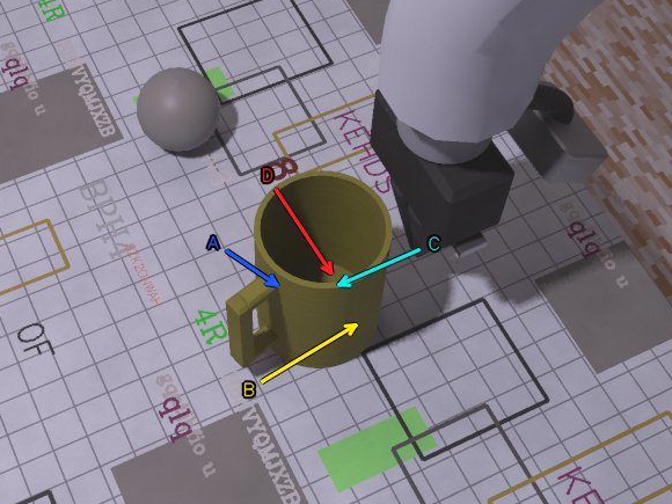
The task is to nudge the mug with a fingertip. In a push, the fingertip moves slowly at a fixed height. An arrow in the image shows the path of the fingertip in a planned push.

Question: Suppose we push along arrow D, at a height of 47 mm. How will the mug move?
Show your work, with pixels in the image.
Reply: The push goes from (275, 189) to (331, 272).
In the image, it goes mostly down.
The center of mass is at (312, 284).
The push's line passes right of the center of mass.
Pushing down, right of the center of mass, turns it clockwise.
Answer: It slides, and turns clockwise by about 15° (seen from above).
